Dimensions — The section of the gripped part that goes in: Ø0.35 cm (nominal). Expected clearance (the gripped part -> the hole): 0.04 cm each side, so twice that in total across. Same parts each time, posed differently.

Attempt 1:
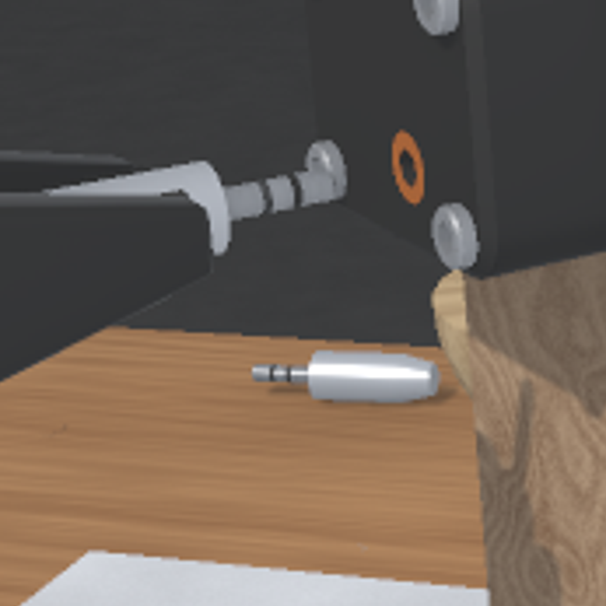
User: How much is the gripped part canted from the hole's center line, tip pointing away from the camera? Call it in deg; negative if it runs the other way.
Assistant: 0
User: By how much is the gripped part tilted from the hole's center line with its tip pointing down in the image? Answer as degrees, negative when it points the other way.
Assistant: 0
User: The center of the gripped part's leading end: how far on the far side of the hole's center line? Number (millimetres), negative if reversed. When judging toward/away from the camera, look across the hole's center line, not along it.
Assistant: 0
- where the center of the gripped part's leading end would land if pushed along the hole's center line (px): [408, 167]
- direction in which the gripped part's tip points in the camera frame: [0.87, -0.21, 0.45]
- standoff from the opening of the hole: 9 mm

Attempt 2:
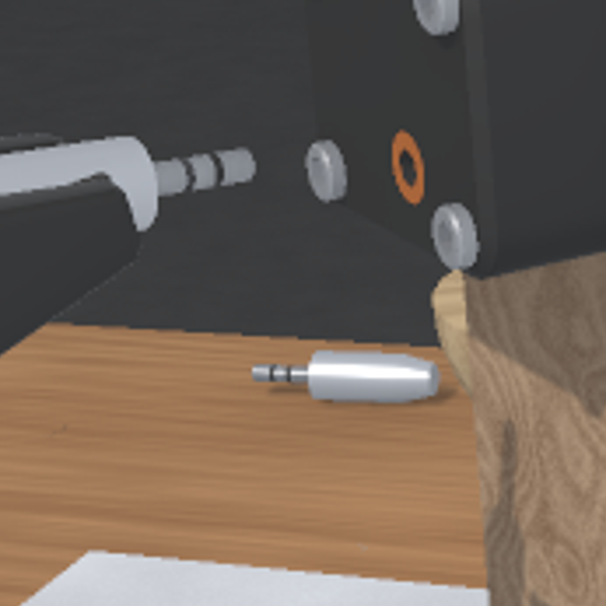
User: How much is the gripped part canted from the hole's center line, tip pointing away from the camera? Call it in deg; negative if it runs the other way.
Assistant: 10
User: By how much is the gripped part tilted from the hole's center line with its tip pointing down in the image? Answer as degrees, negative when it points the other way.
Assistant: 1
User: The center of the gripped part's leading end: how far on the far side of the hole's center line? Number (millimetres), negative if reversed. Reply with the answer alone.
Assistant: 1
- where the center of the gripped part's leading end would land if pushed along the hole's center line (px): [397, 135]
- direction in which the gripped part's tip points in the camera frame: [0.78, -0.18, 0.60]
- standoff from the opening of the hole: 18 mm

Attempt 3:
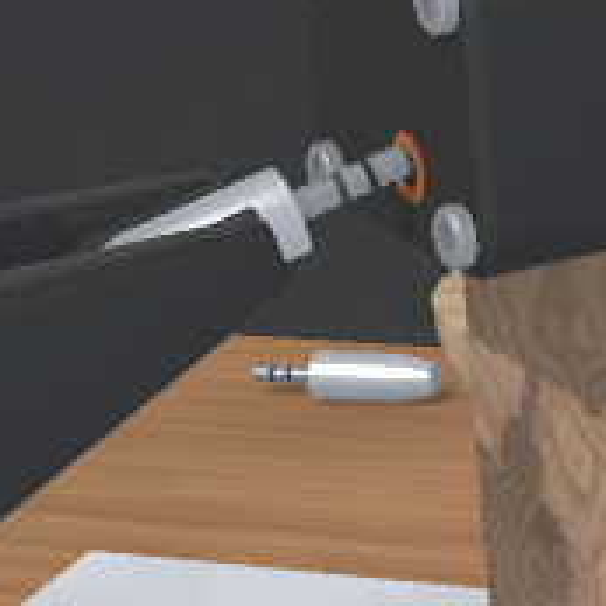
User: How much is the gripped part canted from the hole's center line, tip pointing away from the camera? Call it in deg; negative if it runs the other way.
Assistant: -11
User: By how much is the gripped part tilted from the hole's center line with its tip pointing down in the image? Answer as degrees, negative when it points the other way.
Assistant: -13
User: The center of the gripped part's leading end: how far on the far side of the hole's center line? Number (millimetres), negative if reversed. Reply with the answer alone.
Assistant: -2
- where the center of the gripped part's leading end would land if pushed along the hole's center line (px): [413, 156]
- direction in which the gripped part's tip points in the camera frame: [0.87, -0.42, 0.25]
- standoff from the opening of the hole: 1 mm

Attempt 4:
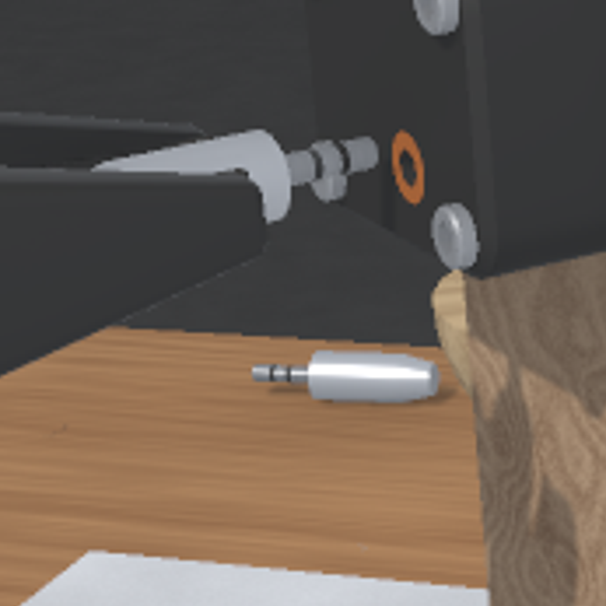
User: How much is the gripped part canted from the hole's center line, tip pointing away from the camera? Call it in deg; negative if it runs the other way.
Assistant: 10
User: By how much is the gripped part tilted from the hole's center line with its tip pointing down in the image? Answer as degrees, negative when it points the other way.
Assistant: -1
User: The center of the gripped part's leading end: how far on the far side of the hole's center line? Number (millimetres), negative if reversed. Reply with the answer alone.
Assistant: 4
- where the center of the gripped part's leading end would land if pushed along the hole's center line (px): [390, 148]
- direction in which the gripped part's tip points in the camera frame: [0.77, -0.22, 0.59]
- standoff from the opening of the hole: 2 mm

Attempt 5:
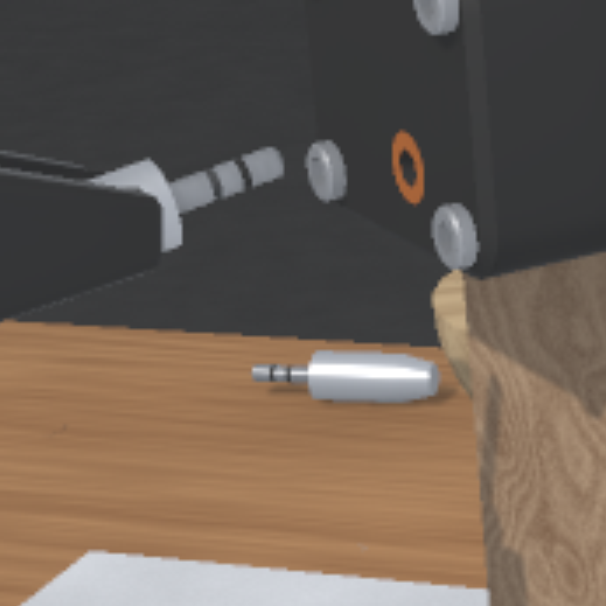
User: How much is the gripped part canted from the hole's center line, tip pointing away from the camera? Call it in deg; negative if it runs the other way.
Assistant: -4
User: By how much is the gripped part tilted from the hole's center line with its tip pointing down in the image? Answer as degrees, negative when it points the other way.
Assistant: -9
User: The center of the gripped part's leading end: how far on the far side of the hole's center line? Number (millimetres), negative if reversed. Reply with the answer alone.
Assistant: 7
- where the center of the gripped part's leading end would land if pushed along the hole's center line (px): [379, 140]
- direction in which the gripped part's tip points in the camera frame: [0.86, -0.36, 0.37]
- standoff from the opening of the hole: 12 mm

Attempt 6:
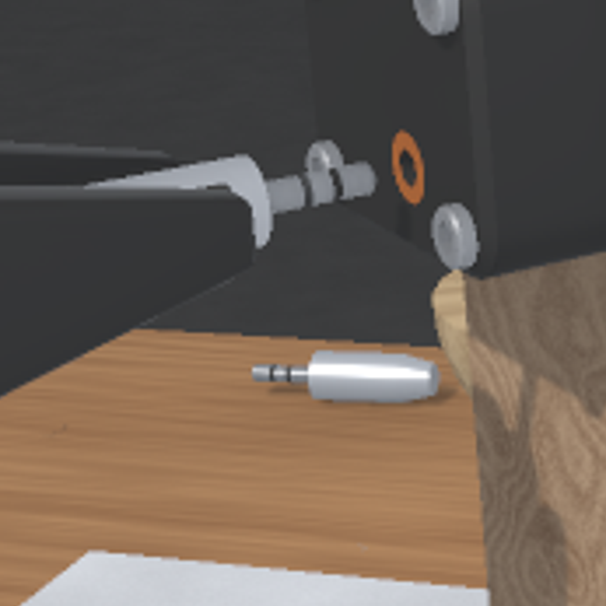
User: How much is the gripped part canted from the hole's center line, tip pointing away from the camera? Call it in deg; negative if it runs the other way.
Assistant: 0
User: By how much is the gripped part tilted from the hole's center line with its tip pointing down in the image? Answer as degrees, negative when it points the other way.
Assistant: 0
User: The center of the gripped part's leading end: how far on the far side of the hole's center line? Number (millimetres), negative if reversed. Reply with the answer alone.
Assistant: 0
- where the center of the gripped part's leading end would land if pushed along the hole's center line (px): [408, 169]
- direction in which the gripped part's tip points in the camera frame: [0.87, -0.21, 0.45]
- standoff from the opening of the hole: 5 mm

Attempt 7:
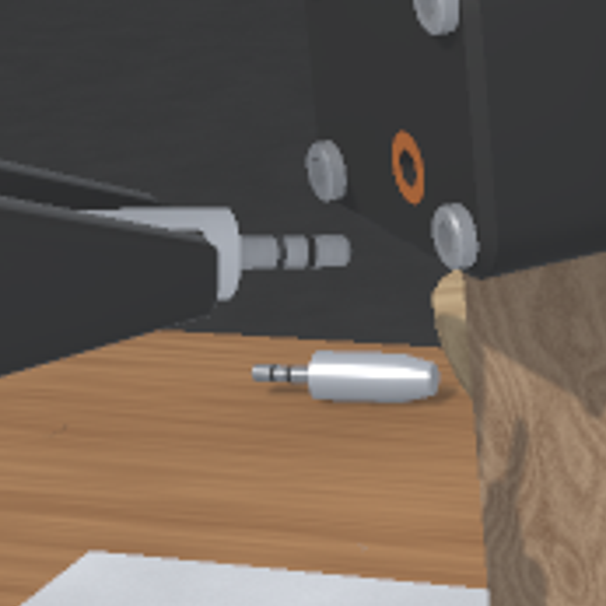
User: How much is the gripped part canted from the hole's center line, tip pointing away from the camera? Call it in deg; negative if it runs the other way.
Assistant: -1
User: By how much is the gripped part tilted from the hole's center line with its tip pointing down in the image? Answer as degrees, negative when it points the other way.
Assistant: 10
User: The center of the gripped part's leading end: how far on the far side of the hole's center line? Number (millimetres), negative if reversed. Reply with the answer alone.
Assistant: 6
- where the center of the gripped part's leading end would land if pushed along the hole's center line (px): [402, 239]
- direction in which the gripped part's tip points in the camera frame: [0.90, -0.03, 0.44]
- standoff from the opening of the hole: 7 mm
